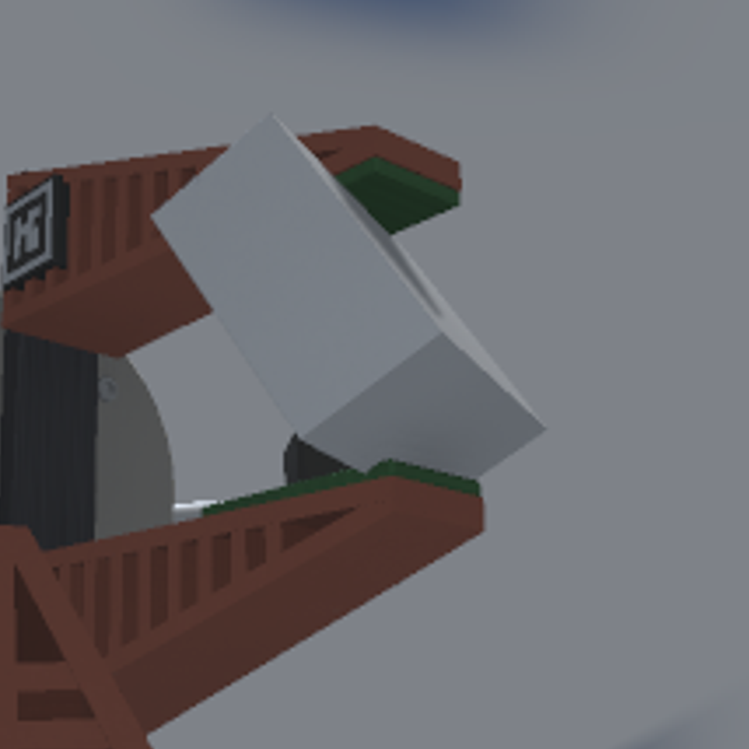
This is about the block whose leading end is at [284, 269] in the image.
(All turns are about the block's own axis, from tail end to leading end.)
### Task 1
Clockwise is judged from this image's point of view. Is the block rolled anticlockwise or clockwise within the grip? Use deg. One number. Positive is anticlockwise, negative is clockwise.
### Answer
30
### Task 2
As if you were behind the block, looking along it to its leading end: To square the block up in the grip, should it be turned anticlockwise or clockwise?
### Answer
Anticlockwise
